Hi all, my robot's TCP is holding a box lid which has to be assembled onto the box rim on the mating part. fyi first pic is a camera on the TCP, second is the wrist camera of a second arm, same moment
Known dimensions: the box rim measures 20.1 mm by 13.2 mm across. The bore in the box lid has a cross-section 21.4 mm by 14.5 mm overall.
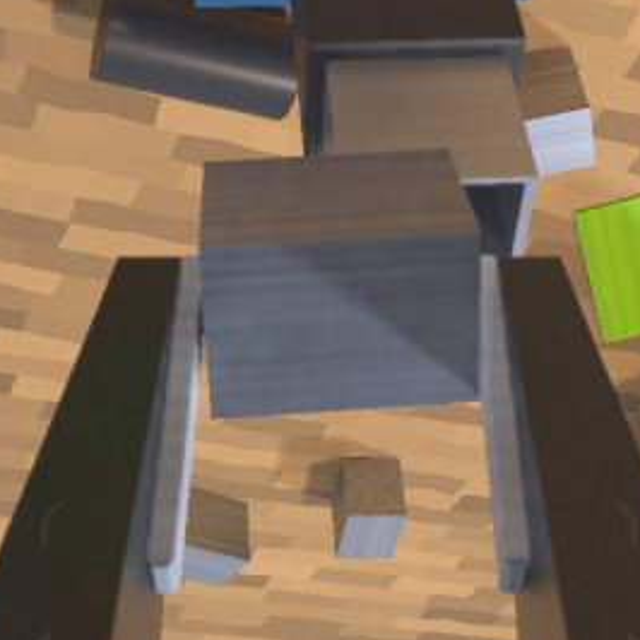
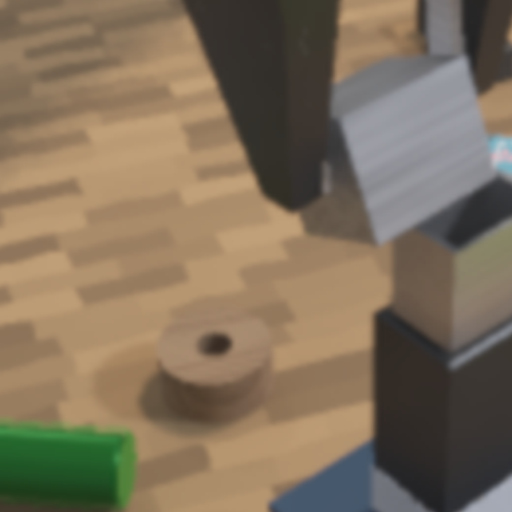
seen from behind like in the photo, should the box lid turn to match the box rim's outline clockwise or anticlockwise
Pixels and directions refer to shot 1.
clockwise

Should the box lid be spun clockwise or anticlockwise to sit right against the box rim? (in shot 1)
clockwise

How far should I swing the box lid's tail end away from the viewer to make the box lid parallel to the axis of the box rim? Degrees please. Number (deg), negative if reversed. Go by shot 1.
+23

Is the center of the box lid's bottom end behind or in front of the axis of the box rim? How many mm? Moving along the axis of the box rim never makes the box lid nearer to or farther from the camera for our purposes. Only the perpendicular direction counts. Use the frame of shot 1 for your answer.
in front, 5.1 mm

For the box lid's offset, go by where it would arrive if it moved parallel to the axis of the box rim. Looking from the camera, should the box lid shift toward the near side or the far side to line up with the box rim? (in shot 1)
Far side

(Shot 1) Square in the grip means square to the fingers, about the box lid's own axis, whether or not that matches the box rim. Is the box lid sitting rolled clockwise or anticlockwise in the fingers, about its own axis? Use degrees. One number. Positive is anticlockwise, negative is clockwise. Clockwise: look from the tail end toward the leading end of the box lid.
+2

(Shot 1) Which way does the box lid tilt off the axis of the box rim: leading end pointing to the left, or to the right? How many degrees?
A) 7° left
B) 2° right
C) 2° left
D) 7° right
C

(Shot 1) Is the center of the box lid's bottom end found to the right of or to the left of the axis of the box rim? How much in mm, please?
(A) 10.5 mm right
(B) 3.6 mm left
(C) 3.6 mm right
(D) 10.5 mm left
D

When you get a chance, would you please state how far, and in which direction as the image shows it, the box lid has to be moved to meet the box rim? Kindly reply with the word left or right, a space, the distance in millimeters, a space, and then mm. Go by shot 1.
right 10.5 mm

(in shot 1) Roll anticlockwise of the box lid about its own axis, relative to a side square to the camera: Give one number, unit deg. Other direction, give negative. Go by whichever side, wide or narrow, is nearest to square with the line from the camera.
-5

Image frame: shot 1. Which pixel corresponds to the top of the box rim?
x=434, y=224

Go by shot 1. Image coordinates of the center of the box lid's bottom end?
x=329, y=231

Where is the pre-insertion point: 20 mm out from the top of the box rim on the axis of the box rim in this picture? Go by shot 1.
x=463, y=387

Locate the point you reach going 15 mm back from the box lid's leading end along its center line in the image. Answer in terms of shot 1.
x=340, y=306

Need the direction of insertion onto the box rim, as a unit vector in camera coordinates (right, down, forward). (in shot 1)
[-0.08, -0.69, 0.72]

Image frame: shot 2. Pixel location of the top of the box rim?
x=473, y=206

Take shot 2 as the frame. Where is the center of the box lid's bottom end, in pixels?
x=401, y=207

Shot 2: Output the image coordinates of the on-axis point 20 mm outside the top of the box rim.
x=479, y=89

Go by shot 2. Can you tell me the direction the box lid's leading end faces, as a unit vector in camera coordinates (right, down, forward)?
[0.29, 0.91, 0.31]

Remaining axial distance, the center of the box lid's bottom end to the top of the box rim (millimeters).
3.5 mm

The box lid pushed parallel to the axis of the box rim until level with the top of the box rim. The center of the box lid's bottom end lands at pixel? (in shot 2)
x=401, y=226

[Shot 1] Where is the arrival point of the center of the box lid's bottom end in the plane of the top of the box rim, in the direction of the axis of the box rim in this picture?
x=326, y=205

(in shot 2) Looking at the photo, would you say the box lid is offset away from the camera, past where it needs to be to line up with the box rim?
No

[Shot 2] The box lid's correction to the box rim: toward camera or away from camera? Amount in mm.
Away from camera, 5.4 mm.
